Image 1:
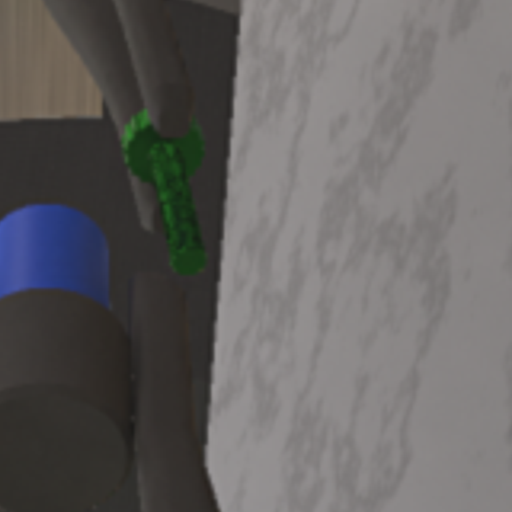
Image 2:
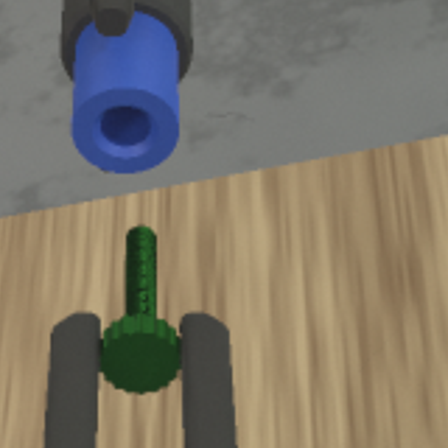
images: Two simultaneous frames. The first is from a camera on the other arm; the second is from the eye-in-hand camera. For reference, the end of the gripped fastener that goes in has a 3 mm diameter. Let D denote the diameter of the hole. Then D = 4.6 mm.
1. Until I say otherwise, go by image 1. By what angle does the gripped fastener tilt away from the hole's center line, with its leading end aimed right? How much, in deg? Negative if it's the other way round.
5

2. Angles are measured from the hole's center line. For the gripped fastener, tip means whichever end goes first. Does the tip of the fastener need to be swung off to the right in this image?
No.

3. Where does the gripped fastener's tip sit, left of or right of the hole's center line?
right

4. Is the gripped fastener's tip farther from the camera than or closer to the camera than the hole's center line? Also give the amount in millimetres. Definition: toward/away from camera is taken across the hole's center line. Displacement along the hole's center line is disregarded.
2.3 mm farther
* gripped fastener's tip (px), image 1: (189, 262)
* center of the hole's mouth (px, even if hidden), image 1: (47, 254)
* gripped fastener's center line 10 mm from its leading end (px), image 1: (173, 192)
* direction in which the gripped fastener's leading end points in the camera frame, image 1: [0.08, 0.59, -0.81]
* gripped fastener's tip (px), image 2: (141, 237)
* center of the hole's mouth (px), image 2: (125, 131)
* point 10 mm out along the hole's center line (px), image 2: (124, 202)
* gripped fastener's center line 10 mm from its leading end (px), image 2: (140, 303)
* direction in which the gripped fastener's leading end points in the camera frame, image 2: [0.02, -0.61, 0.79]
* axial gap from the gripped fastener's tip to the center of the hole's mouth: 1.3 mm
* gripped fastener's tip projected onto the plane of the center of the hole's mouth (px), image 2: (141, 228)
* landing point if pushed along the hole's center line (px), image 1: (190, 272)
